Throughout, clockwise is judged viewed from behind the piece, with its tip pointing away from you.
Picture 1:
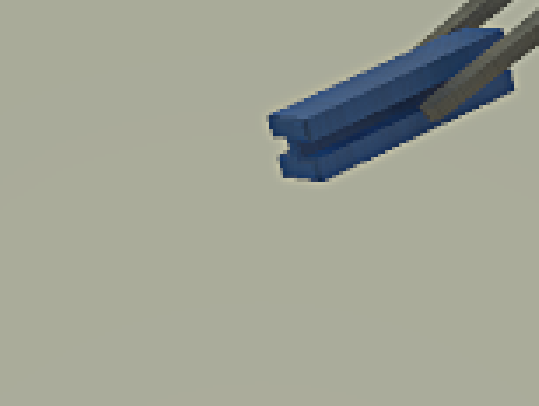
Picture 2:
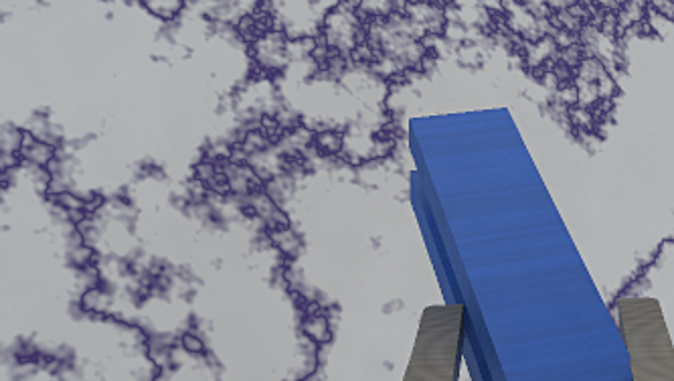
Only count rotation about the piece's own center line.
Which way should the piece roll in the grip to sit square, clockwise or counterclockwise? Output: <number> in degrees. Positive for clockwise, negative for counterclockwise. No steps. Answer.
-6
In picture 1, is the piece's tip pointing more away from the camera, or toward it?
Toward
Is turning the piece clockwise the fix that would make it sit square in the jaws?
No
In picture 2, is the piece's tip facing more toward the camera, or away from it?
Away
